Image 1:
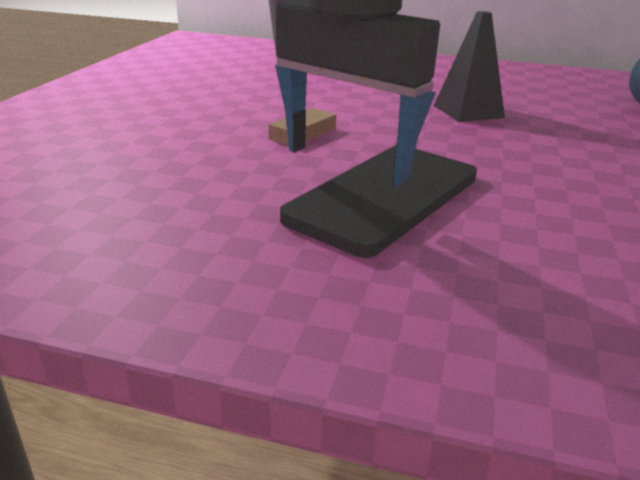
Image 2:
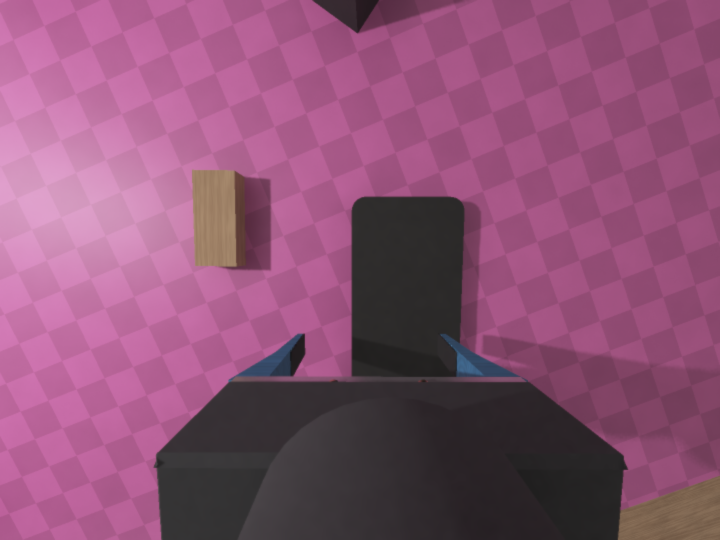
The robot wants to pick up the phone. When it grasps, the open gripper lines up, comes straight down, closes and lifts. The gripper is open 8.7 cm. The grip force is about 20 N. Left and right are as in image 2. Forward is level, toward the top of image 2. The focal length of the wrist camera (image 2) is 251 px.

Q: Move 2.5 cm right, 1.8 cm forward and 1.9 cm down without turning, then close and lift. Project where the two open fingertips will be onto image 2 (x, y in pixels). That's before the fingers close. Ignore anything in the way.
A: [345, 310] and [464, 310]

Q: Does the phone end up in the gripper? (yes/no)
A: yes

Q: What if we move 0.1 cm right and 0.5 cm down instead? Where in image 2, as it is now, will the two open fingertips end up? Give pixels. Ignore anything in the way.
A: [308, 341] and [436, 341]

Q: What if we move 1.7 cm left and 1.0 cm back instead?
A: [279, 358] and [411, 358]

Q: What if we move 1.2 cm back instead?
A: [305, 361] and [436, 361]
